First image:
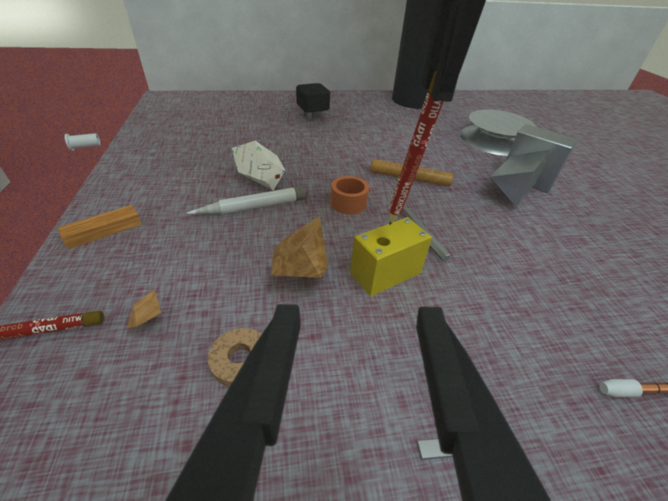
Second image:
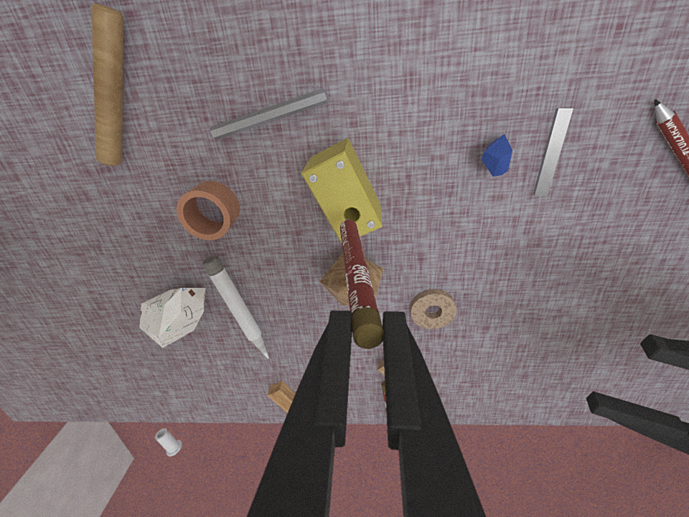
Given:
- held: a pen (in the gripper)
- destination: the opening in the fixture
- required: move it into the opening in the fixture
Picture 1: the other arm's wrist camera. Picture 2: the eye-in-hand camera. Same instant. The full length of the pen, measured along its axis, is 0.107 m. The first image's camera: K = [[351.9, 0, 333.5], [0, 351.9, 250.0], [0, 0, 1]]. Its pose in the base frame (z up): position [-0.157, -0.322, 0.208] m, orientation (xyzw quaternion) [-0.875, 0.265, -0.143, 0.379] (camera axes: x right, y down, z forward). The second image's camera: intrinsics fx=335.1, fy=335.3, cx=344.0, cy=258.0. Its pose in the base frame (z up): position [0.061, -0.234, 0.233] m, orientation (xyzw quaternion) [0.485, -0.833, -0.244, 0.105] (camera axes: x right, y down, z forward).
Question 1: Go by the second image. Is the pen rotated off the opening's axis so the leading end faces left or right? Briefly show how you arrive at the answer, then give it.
Leading end at (347, 219)
50 mm back along its center line: (353, 256)
If it were straight, that would be at (340, 264)
The difference has a component of 12.0 px right
At about 2.2 px/mm, that's 12.0 / 2.2 = 5.5 mm
Its tail end leans asin(5.5 / 50) = 6° that way, so its leading end points left
Final answer: Left
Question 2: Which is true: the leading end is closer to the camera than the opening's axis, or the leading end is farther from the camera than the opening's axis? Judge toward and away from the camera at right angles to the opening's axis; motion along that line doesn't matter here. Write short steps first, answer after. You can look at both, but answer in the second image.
The second image: leading end at (347, 219), opening at (351, 215)
The first image: leading end at (389, 224), opening at (383, 240)
Let g be the gap along the axis, d the offset away from the second image's camera, and s the offset to the right in the second image
s ≈ -2.6 mm
In the second image it looks 2.6 mm out along the axis: 0.4 g + 0.92 d + 0.01 s = 2.6
In the first image it looks 12.3 mm out along the axis: 0.77 g - 0.12 d - 0.63 s = 12.3
Solving: g = 13.4 mm, d = -3.0 mm
Final answer: Closer
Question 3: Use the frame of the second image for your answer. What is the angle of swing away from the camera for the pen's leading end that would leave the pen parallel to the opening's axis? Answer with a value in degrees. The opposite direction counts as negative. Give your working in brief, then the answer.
Leading end at (347, 219)
50 mm back along its center line: (353, 256)
If it were straight, that would be at (340, 264)
The difference has a component of 8.5 px closer to the camera
At about 1.89 px/mm, that's 8.5 / 1.89 = 4.5 mm
Its tail end leans asin(4.5 / 50) = 5° that way, so its leading end points farther from the camera
Final answer: -5
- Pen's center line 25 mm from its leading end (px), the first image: (399, 198)
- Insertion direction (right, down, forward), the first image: [-0.05, 0.74, 0.67]
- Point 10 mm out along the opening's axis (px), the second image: (351, 222)
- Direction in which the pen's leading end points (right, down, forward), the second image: [-0.06, -0.44, 0.90]
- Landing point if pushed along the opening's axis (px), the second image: (348, 210)
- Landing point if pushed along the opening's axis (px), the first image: (387, 238)
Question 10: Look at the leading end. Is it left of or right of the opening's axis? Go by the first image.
Right
